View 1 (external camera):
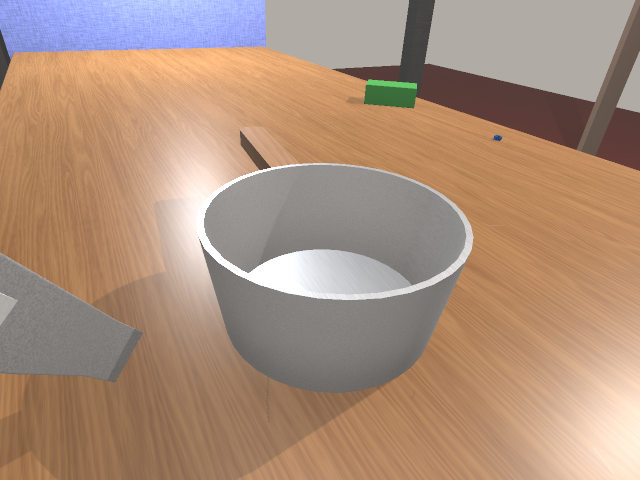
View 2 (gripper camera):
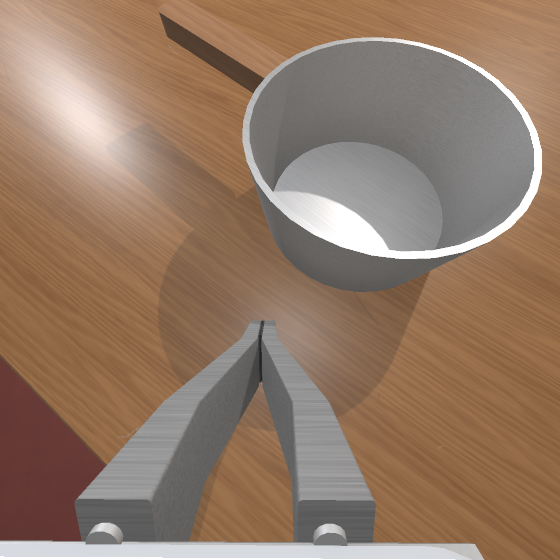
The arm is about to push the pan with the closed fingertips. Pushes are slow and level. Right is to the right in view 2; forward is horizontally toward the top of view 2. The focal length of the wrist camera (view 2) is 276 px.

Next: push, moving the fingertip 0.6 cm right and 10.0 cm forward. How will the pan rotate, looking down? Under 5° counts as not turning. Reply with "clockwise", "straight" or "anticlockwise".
clockwise

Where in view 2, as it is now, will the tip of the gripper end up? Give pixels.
[275, 184]

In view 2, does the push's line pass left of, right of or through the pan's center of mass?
Left of it

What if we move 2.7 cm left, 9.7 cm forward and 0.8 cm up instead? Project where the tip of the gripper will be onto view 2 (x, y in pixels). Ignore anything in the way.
[221, 180]

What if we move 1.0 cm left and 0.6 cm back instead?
[243, 354]

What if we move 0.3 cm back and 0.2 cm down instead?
[263, 347]

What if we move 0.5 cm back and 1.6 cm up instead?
[260, 348]

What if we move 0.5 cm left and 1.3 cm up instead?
[251, 338]
